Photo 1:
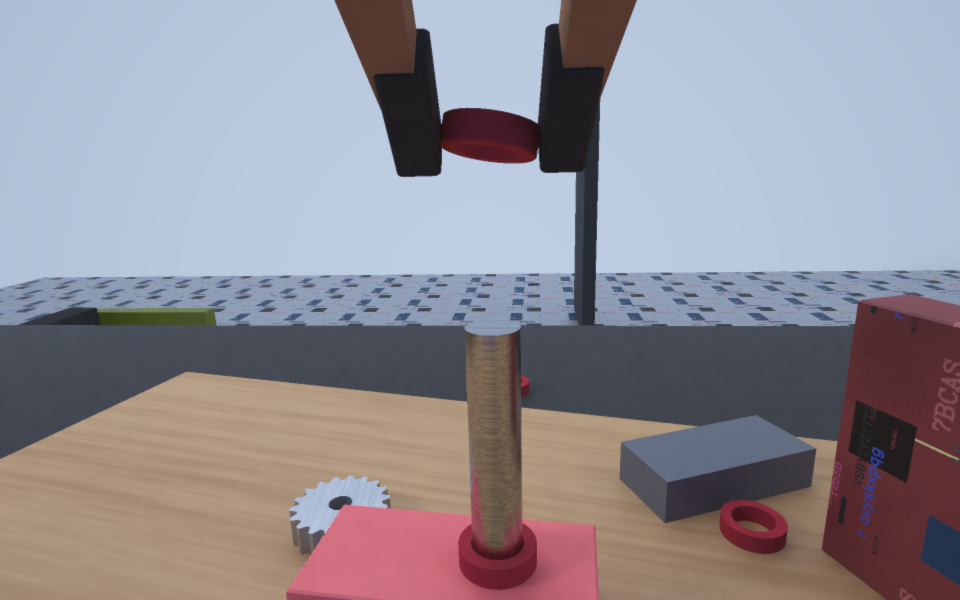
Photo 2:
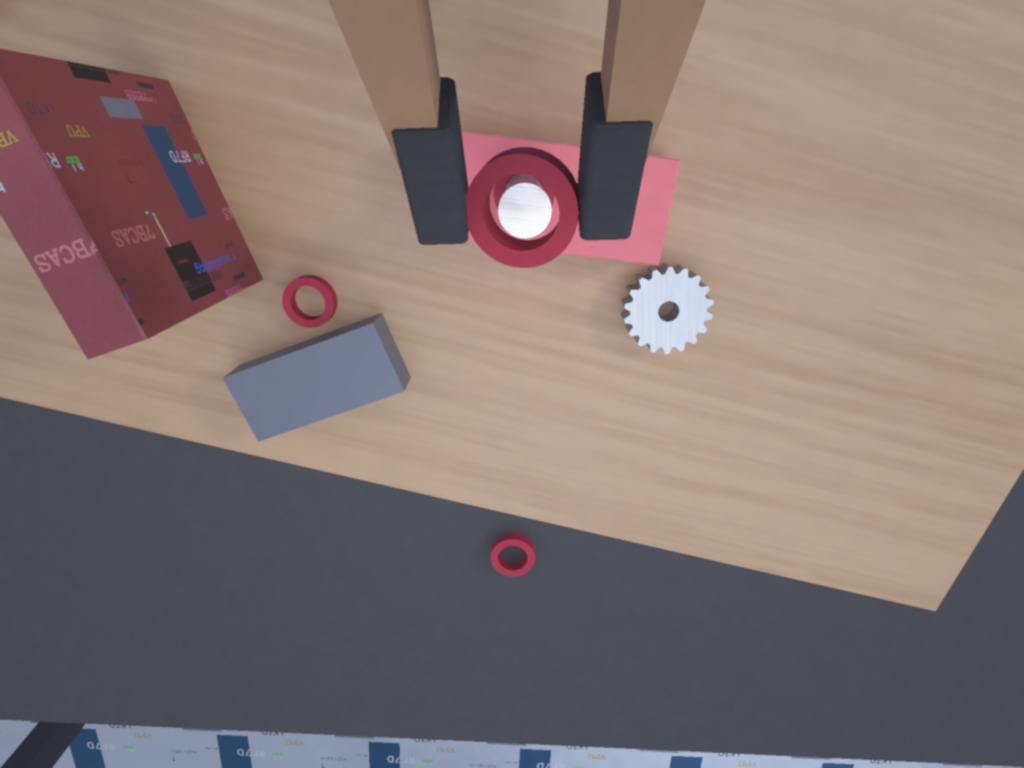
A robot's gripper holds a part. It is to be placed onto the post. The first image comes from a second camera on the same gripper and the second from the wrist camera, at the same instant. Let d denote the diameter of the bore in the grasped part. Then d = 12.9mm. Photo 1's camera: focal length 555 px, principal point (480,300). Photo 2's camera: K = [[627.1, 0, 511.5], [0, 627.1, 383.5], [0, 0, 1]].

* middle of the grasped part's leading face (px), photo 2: (525,204)
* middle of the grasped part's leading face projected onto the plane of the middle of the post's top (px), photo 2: (524,190)
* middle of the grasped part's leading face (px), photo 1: (487,152)
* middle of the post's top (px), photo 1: (492,326)

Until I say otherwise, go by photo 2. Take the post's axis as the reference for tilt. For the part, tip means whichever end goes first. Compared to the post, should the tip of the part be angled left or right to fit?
Left.

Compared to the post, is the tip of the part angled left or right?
Right.
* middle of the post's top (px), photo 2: (524,210)
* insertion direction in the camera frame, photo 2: [0.01, -0.35, 0.94]

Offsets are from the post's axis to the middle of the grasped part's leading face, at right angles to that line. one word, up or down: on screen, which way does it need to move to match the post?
down

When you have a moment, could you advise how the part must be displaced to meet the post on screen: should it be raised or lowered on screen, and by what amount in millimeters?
Lowered, 5 mm
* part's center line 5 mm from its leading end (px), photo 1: (491,126)
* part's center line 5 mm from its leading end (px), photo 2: (521,212)
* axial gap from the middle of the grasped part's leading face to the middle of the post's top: 37 mm
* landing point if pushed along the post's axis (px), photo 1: (491,333)

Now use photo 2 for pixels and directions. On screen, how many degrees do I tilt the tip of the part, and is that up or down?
11.2°, down
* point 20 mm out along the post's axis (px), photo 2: (525,220)
